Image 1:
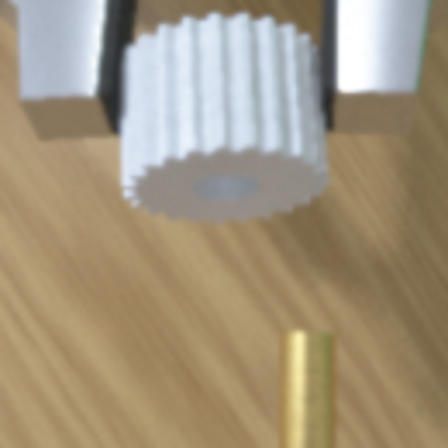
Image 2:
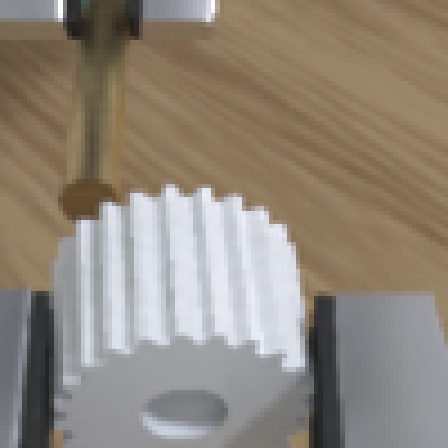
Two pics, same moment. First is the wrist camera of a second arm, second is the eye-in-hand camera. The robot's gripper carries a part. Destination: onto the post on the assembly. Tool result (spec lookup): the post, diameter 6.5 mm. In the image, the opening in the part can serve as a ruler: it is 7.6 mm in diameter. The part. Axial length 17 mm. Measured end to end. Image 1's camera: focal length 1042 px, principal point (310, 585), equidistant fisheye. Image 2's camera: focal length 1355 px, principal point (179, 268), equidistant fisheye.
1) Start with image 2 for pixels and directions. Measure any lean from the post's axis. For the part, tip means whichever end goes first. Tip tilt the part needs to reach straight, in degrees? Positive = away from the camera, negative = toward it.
+9°
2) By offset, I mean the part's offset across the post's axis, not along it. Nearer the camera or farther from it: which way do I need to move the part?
Farther from it.
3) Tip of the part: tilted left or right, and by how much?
Left by 4°
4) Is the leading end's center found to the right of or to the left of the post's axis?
Right
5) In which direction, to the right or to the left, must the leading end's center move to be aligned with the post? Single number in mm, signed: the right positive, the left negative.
-9
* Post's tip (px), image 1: (307, 334)
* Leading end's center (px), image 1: (226, 188)
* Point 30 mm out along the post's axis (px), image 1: (307, 90)
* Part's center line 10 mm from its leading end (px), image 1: (222, 110)
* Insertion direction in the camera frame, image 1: [0.00, 0.99, 0.16]
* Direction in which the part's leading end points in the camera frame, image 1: [0.07, 1.00, 0.00]
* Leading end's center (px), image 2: (173, 271)
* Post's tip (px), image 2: (89, 202)
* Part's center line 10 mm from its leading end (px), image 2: (180, 354)
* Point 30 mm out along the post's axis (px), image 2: (71, 403)
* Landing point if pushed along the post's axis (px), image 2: (174, 168)
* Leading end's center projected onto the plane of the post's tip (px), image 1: (225, 332)
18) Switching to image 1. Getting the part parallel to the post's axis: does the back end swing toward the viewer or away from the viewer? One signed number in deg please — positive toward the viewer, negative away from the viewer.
9
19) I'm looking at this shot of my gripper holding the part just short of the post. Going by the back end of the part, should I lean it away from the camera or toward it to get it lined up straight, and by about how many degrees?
Toward the camera, 9°
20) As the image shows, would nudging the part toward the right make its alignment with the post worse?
No
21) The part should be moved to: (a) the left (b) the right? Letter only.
b
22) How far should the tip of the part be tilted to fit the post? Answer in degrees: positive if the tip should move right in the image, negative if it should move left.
-3°
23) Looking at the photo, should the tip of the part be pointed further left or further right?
It should be pointed further left.
